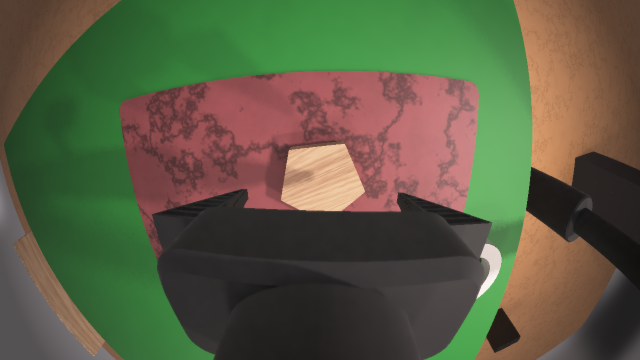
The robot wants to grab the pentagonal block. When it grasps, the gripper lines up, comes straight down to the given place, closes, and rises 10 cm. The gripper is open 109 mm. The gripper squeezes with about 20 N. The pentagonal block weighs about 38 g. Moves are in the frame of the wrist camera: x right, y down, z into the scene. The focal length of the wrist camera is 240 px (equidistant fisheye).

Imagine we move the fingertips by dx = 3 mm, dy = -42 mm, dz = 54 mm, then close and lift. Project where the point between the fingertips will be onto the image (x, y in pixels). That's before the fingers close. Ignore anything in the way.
(325, 147)

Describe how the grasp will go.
It's held firmly, and lifts cleanly.

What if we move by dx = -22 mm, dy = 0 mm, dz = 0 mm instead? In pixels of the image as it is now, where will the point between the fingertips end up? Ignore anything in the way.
(291, 196)

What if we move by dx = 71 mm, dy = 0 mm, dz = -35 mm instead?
(439, 198)

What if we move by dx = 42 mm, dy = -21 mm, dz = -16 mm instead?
(386, 165)

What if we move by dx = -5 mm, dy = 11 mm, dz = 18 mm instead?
(316, 208)
